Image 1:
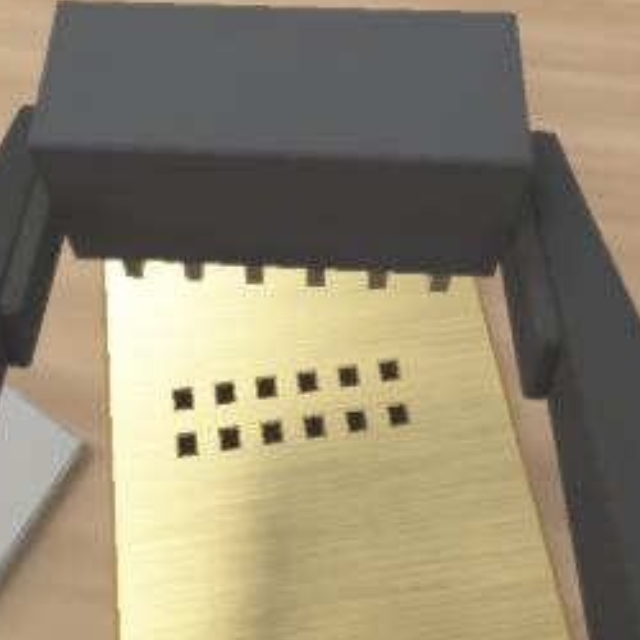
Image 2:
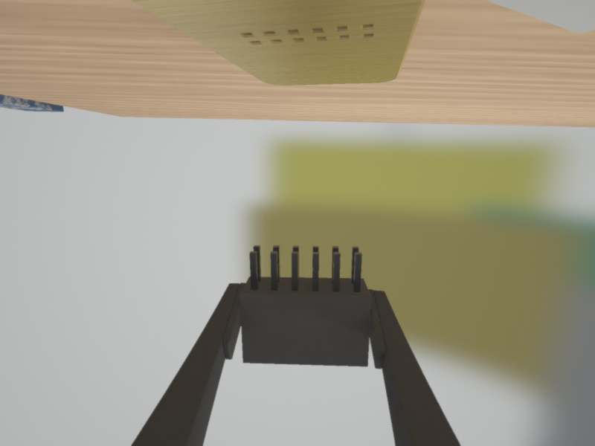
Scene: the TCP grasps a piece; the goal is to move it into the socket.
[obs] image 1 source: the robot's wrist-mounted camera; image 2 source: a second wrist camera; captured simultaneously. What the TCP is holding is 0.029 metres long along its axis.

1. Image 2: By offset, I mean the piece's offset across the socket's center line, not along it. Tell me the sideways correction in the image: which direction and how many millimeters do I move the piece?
Left, 0.9 mm

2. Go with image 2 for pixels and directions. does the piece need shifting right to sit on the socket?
no

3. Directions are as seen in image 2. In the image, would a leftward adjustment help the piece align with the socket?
Yes
